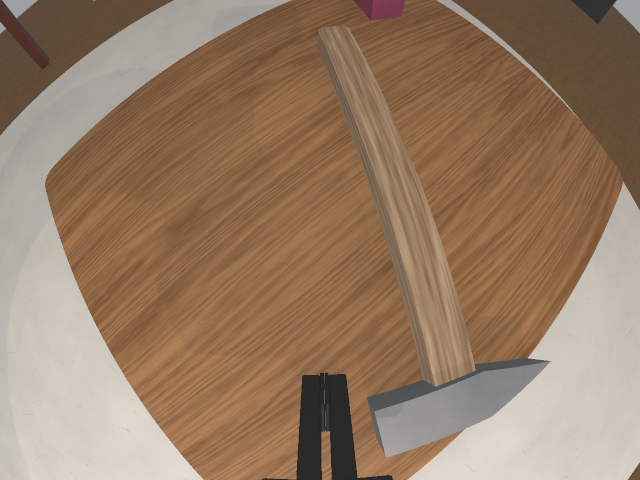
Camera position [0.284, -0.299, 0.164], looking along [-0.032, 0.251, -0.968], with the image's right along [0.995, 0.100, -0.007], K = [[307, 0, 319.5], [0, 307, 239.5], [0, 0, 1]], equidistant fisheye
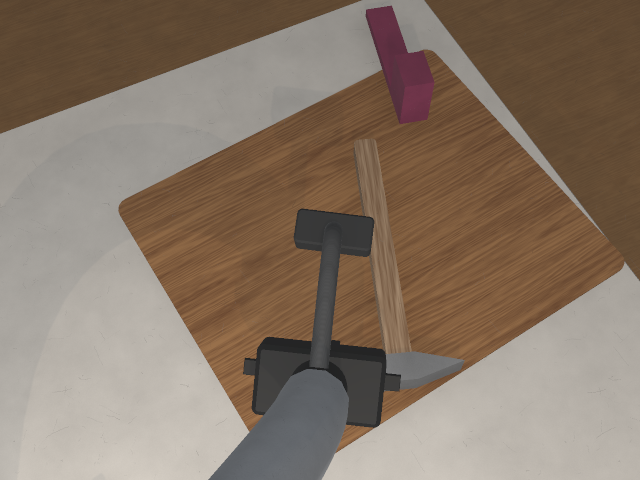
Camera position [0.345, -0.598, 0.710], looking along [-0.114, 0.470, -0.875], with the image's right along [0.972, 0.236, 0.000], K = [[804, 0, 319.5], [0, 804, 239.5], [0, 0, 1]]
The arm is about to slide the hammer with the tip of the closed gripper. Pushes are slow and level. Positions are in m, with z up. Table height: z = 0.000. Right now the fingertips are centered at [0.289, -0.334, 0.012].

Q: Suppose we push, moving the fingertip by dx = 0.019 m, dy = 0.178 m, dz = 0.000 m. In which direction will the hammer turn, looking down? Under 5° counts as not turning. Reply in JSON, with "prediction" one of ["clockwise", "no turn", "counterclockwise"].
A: {"prediction": "clockwise"}
